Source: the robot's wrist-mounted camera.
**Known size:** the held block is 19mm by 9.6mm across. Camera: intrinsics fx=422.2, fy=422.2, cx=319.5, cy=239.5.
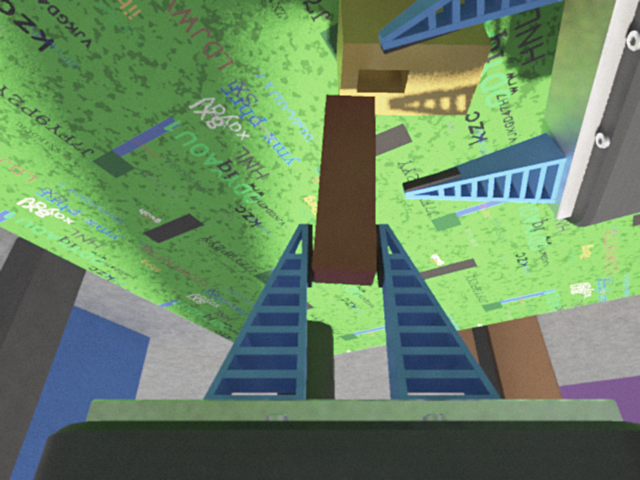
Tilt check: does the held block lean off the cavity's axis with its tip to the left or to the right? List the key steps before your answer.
Tip at (350, 103)
50 mm back along its center line: (345, 208)
If it were straight, that would be at (356, 201)
The difference has a component of 11.7 px to the left
At about 3.04 px/mm, that's 11.7 / 3.04 = 3.8 mm
Its tail end leans asin(3.8 / 50) = 4° that way, so its tip points to the right
Answer: Right
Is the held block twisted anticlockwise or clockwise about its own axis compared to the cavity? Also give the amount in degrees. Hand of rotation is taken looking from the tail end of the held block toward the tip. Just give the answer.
Anticlockwise, 1 deg
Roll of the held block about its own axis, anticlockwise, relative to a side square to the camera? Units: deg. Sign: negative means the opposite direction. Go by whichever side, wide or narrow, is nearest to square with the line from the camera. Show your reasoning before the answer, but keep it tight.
Across its tip, its midline runs from (328, 102) to (371, 104)
Square to the camera, that would run from (328, 102) to (372, 103)
So it's rolled about 2° clockwise
Answer: -2
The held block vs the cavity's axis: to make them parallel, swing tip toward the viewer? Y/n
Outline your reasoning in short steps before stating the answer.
If it were straight, the held block would be seen about 37° from end-on
It's seen about 42° from end-on
Its tail end leans 42 - 37 = 5° away from the viewer, so its tip points toward the viewer
Answer: No
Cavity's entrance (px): (382, 81)
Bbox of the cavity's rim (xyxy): [356, 69, 409, 93]
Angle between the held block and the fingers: 6 deg
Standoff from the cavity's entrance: 11.8 mm
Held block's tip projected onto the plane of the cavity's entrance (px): (348, 84)
